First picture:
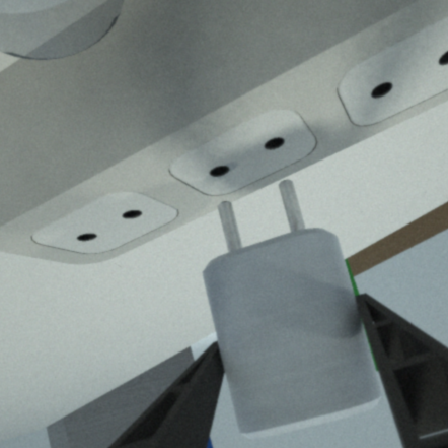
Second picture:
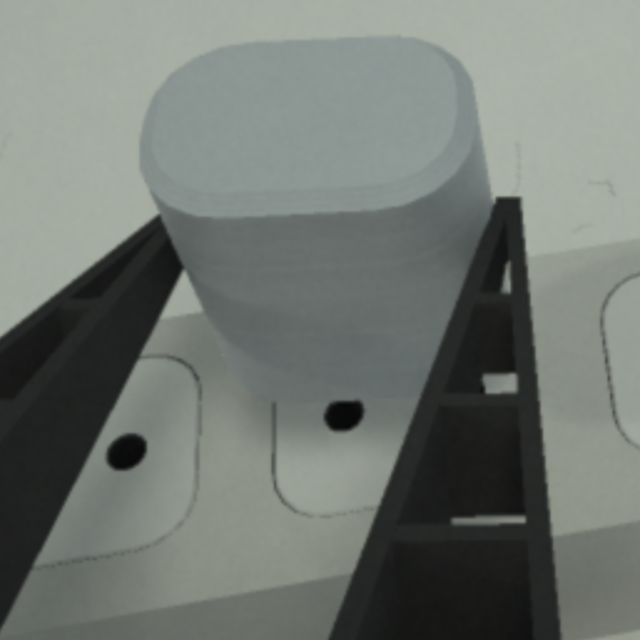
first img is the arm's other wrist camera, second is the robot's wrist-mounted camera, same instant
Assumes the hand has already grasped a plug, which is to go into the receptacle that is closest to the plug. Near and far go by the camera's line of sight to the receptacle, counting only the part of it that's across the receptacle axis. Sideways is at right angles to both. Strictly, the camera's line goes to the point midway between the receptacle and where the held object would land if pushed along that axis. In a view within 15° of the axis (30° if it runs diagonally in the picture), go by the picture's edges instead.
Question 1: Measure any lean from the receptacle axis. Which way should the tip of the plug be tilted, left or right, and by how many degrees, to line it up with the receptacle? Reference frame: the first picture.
Left, 3 degrees
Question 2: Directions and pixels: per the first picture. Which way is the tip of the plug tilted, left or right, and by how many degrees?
Right, 3 degrees
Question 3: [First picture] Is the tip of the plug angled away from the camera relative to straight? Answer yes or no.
no
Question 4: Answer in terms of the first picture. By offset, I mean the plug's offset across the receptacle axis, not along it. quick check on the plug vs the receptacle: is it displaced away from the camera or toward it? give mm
toward the camera, 3 mm
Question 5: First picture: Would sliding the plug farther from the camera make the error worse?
No
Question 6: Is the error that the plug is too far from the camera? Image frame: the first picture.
No
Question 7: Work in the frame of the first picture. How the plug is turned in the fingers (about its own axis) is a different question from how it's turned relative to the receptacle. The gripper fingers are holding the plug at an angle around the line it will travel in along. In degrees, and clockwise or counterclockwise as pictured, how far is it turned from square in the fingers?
4 degrees, counterclockwise
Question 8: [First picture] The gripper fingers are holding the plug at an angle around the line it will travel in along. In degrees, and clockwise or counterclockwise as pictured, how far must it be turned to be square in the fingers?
4 degrees, clockwise
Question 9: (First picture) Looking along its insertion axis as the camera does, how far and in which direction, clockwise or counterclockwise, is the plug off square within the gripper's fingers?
It's 4° counterclockwise off square in the fingers.
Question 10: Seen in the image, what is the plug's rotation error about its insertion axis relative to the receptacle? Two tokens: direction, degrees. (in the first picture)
clockwise 5
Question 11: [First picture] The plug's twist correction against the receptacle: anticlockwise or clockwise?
The twist correction is anticlockwise.
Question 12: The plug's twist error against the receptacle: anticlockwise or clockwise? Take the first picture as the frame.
The twist error is clockwise.
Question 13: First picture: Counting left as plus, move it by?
-1 mm
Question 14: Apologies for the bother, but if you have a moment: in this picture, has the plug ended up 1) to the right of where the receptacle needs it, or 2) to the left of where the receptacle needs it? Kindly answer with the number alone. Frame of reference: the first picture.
2
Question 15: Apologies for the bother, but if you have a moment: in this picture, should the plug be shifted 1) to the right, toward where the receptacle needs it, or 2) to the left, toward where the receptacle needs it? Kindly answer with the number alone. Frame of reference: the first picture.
1
